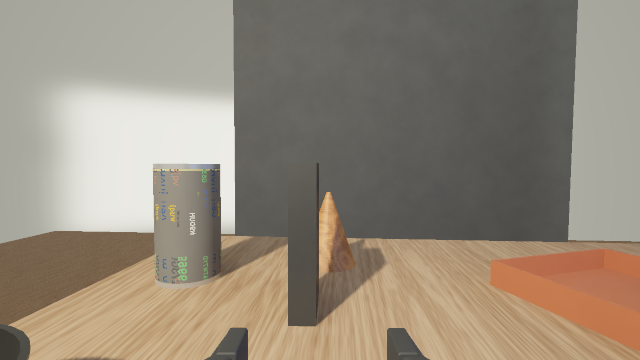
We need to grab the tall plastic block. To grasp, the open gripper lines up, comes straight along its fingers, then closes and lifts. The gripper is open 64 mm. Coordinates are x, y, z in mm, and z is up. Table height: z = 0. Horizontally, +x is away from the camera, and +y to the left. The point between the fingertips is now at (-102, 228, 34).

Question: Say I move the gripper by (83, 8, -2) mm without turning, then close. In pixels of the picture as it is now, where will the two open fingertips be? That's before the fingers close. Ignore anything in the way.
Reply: (262, 288) and (351, 288)

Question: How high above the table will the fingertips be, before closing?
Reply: 32 mm

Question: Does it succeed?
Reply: No

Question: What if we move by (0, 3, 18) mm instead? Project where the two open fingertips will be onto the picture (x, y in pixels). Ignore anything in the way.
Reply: (241, 317) and (380, 317)

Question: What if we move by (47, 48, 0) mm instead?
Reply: (186, 308) and (291, 308)

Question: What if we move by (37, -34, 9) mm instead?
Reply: (322, 300) and (432, 300)

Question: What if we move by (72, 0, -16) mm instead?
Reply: (271, 314) and (364, 314)

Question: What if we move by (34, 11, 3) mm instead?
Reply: (242, 313) and (355, 313)

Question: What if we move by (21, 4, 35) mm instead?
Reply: (248, 265) and (370, 265)
